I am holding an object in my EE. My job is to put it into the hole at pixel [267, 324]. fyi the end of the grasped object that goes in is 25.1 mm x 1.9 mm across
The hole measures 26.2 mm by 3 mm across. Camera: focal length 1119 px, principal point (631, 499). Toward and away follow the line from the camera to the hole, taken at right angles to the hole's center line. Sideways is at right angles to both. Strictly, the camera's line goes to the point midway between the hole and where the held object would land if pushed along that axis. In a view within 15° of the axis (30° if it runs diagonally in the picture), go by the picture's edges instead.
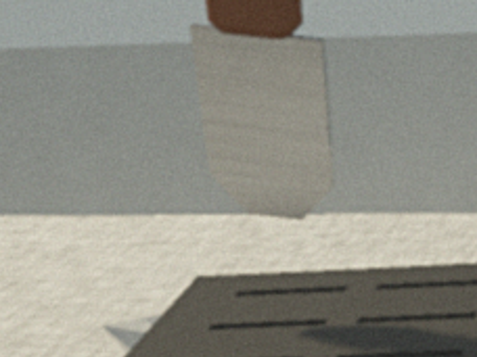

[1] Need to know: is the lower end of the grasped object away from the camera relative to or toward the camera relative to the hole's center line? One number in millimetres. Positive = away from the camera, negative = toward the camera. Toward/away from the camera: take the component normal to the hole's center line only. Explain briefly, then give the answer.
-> Tip at (276, 216), hole at (267, 324)
Gap along the axis ≈ 23.0 mm
Pushed straight in, it lands at (301, 317)
Its miss has a component of 0.6 px away from the camera
Scale that way ≈ 1.77 px/mm
Offset = 0.6 / 1.77 = 0.3 mm
Answer: +0.3
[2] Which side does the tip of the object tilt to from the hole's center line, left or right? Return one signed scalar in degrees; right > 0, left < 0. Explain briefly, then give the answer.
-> Tip at (276, 216)
30 mm back along its center line: (260, 69)
If it were straight, that would be at (239, 66)
The difference has a component of 20.1 px right
At about 5.33 px/mm, that's 20.1 / 5.33 = 3.8 mm
Its top leans asin(3.8 / 30) = 7° that way, so its tip points left
Answer: -7
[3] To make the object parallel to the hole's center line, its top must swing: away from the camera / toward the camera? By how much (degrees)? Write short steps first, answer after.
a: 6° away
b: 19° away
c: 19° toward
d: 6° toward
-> If it were straight, the object would be seen about 73° from end-on
It's seen about 67° from end-on
Its top leans 73 - 67 = 6° toward the camera, so its tip points away from the camera
Answer: a
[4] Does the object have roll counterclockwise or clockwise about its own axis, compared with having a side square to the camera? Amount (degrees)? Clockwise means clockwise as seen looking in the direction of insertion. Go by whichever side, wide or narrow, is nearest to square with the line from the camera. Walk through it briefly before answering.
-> Across its tip, its midline runs from (248, 213) to (303, 219)
Square to the camera, that would run from (247, 217) to (304, 215)
So it's rolled about 20° clockwise
Answer: 20° clockwise
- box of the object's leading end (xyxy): [248, 212, 304, 220]
